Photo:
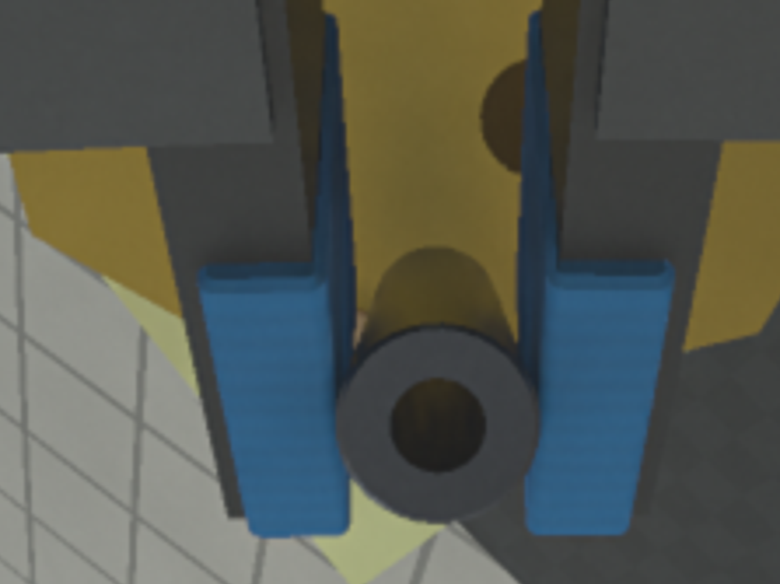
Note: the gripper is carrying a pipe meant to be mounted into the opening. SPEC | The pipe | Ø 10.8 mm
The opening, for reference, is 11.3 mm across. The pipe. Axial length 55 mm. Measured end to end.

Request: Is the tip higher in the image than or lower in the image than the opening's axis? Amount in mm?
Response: Lower, 16.3 mm
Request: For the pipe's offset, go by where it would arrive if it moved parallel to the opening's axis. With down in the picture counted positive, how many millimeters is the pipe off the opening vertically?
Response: 16.3 mm
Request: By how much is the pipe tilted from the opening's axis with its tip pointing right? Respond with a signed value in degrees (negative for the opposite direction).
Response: 0
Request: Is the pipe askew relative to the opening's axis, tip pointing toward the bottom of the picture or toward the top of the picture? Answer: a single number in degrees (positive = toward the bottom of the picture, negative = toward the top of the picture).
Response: 1
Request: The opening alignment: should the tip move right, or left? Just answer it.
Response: Right
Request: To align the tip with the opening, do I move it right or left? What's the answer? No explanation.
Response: Right
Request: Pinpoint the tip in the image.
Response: [435, 307]
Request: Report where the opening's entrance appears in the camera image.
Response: [543, 118]
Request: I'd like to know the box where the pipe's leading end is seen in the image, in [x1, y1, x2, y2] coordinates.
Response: [373, 246, 498, 369]
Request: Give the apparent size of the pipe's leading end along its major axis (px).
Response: 125 px
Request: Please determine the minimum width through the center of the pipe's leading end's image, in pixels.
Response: 122 px
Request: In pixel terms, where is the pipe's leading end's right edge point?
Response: [498, 308]
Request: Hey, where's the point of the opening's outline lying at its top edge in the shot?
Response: [543, 56]
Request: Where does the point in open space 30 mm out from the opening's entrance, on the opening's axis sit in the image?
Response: [572, 126]
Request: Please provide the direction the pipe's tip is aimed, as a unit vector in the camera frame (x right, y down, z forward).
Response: [0.03, -0.25, 0.97]
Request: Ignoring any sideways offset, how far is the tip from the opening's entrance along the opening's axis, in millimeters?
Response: Hard to tell when looking along the axis: about 1 to 16 mm. A look from the side would settle it.
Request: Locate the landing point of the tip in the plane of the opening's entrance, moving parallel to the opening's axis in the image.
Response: [435, 298]
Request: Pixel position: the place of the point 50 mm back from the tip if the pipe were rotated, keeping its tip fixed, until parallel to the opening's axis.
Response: [437, 431]
